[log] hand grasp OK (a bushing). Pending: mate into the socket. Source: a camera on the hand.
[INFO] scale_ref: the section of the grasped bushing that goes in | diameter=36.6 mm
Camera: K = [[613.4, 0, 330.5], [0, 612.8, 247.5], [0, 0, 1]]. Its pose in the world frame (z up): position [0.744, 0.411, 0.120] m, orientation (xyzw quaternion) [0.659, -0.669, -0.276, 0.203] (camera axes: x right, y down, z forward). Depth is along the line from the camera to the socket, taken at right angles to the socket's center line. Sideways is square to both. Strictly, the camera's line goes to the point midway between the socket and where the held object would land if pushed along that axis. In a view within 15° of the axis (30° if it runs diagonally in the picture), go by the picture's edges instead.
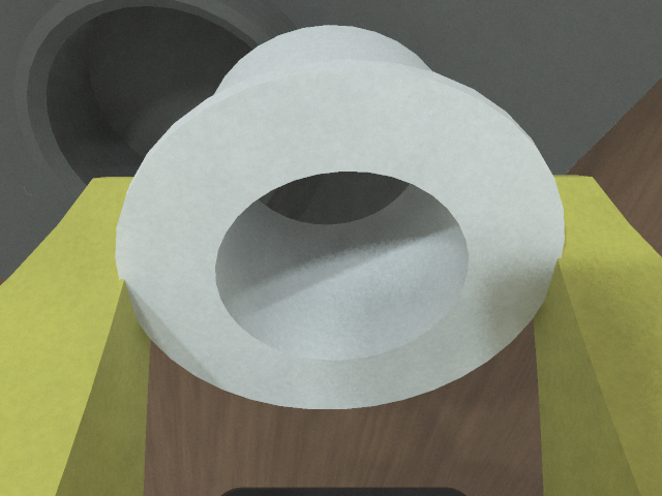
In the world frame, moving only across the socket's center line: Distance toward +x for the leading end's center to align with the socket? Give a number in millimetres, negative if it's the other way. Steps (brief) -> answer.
Move to the right ≈ -22.6 mm, along [-0.43, -0.90, 0.00]
Move further from the camera ≈ 11.5 mm, along [-0.90, 0.43, 0.00]
x: -22.6 × -0.43 + 11.5 × -0.9 = -0.6 mm
Answer: -0.6
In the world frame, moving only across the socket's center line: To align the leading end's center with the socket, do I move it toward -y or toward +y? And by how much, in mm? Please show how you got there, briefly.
Move to the right ≈ -22.6 mm, along [-0.43, -0.90, 0.00]
Move further from the camera ≈ 11.5 mm, along [-0.90, 0.43, 0.00]
y: -22.6 × -0.9 + 11.5 × 0.43 = 25.3 mm
Answer: 25.3 mm +y
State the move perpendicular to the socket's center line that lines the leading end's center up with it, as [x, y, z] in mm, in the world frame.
[-0.6, 25.3, 0.0]
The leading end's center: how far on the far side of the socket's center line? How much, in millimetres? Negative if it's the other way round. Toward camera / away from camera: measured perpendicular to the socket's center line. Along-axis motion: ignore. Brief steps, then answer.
Leading end at (329, 148), socket at (170, 141)
Gap along the axis ≈ 2.8 mm
Pushed straight in, it lands at (331, 139)
Its miss has a component of 63.6 px nearer to the camera
Scale that way ≈ 5.51 px/mm
Offset = 63.6 / 5.51 = 11.5 mm
Answer: -11.5
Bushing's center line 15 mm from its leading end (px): (335, 208)
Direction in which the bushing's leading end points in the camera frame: [-0.05, -0.64, 0.77]
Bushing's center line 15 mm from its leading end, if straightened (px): (318, 208)
